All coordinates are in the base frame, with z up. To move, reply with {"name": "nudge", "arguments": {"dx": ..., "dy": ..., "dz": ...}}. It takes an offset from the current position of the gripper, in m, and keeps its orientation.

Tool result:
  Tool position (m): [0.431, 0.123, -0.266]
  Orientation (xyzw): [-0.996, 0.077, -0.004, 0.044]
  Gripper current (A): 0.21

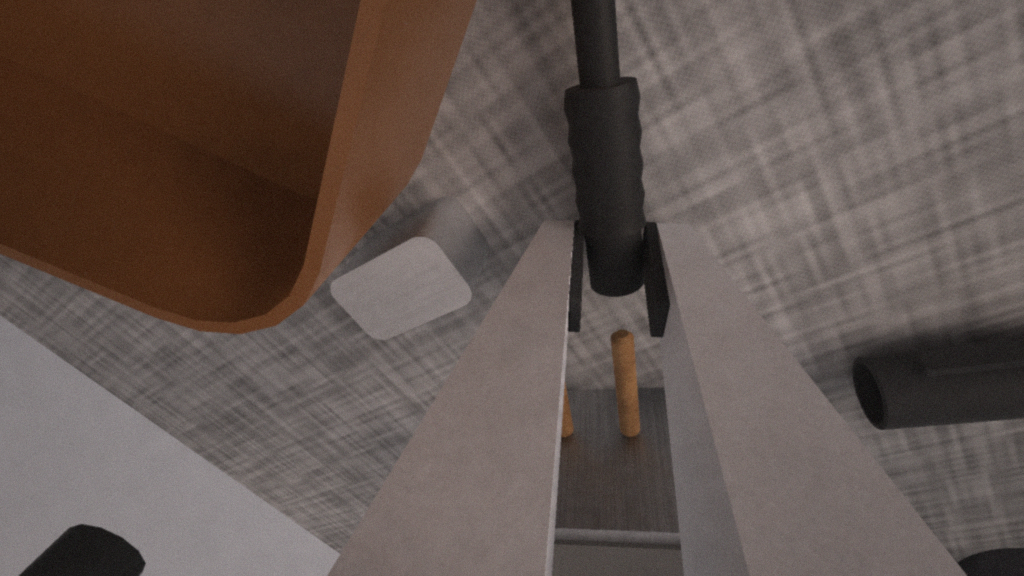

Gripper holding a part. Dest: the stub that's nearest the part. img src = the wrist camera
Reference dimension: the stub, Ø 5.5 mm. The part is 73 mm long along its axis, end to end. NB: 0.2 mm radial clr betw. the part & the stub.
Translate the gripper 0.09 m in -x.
{"name": "nudge", "arguments": {"dx": -0.090, "dy": 0.000, "dz": 0.000}}
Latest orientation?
[-0.996, 0.077, -0.004, 0.044]
